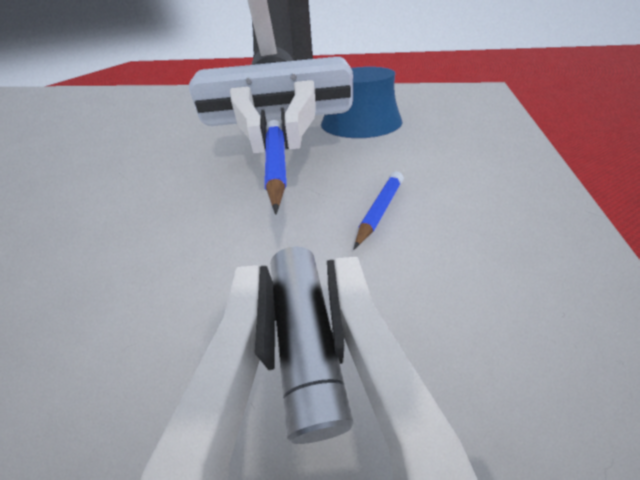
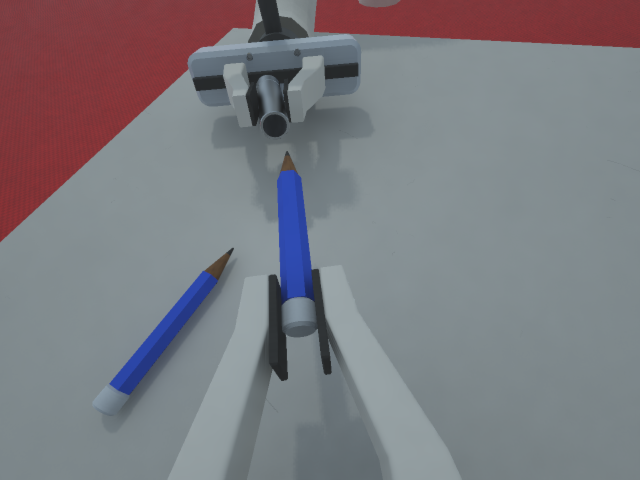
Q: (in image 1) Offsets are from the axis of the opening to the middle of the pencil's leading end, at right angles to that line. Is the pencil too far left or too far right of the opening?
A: left

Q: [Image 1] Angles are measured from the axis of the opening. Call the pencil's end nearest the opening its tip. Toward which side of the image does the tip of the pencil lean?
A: Left

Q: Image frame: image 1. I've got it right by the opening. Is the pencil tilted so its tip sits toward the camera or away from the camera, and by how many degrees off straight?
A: Tip toward the camera, 3°

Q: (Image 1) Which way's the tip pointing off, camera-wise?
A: Toward the camera.

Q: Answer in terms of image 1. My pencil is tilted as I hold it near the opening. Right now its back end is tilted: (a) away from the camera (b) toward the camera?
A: a
